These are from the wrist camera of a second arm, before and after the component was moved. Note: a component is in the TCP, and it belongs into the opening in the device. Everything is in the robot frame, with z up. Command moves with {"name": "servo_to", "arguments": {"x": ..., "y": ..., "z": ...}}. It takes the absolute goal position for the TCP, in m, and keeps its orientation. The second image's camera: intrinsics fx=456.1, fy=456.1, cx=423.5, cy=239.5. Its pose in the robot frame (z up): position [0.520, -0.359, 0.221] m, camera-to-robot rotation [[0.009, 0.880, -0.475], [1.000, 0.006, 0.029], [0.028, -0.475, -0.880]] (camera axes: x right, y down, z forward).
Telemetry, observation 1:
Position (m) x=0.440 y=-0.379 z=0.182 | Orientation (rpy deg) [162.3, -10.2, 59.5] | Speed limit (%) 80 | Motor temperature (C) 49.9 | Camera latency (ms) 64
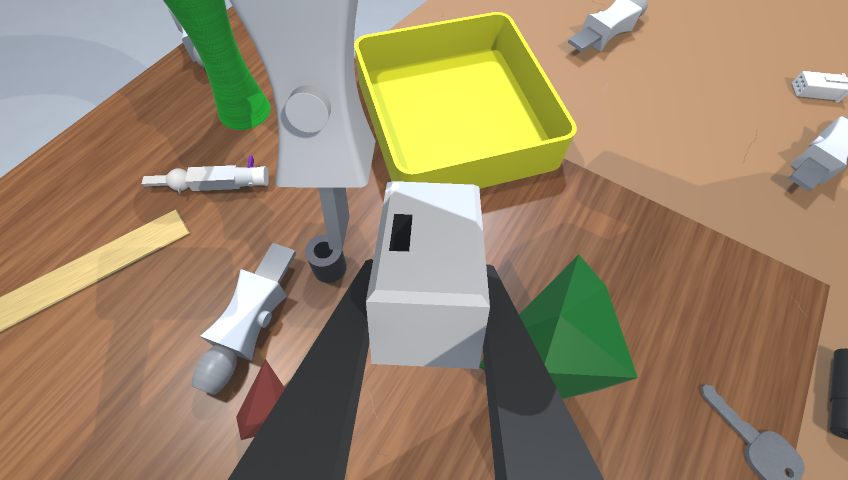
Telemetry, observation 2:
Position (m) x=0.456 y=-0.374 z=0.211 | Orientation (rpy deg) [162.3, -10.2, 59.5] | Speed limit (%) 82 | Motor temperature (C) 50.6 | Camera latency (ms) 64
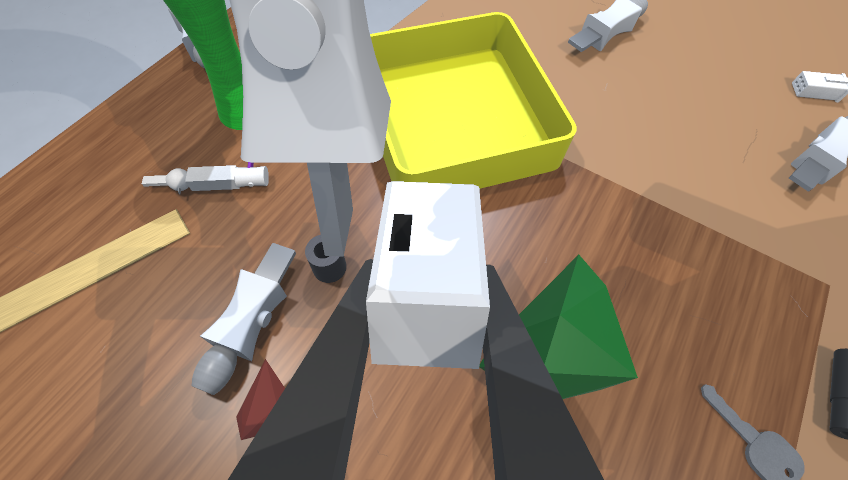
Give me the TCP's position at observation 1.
x=0.440 y=-0.379 z=0.182

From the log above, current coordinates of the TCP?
x=0.456 y=-0.374 z=0.211
